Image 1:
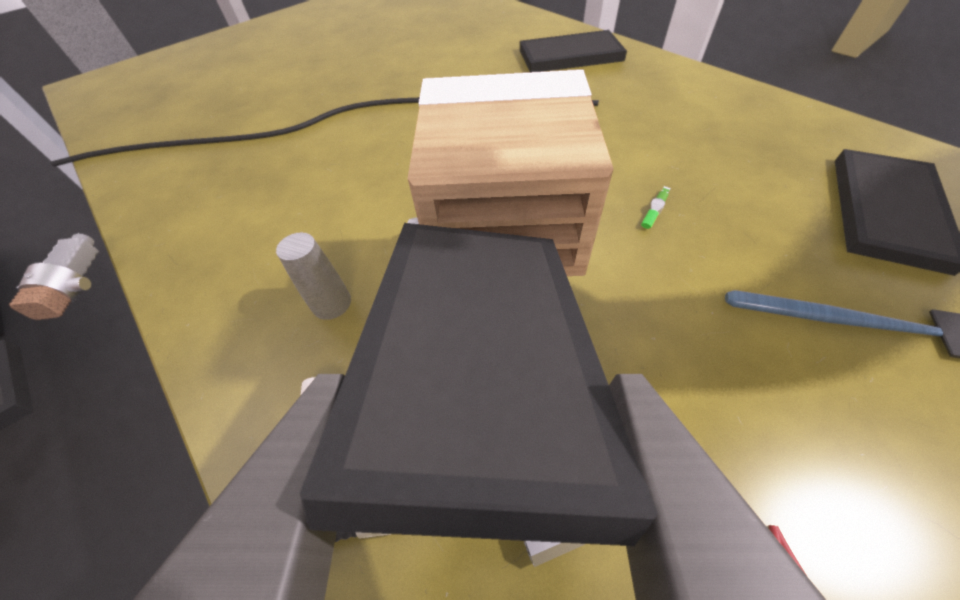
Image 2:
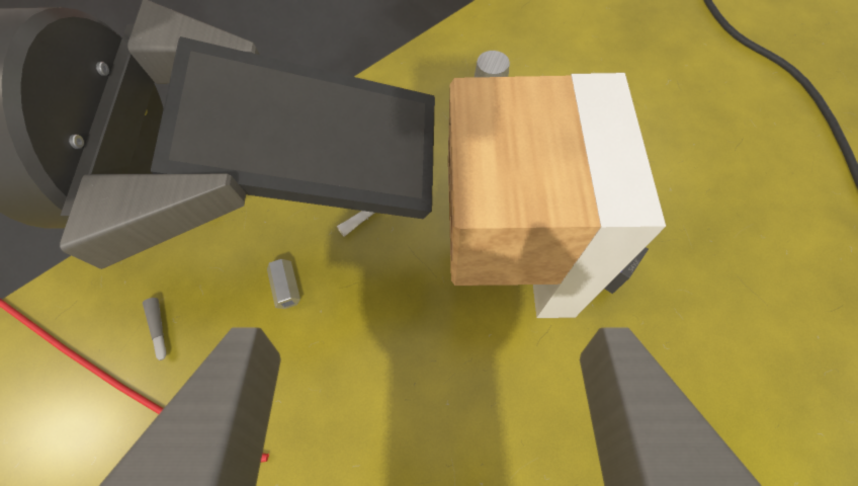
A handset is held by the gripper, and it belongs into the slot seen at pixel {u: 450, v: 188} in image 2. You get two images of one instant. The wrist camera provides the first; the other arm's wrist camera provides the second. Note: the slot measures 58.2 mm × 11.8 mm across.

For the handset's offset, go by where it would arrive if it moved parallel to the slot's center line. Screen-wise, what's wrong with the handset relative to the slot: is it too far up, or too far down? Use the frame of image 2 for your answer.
It's too far up on the screen.

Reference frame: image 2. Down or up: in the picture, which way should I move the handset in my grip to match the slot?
down

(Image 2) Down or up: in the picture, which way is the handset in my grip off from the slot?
up

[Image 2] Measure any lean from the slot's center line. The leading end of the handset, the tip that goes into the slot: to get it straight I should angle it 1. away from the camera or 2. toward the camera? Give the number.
2

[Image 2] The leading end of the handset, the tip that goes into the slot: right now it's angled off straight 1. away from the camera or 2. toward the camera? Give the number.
1

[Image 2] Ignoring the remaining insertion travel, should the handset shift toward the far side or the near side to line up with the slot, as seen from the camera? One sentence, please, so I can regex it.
It should shift toward the near side.

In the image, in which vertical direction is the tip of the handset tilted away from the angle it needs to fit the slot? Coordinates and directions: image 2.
Down
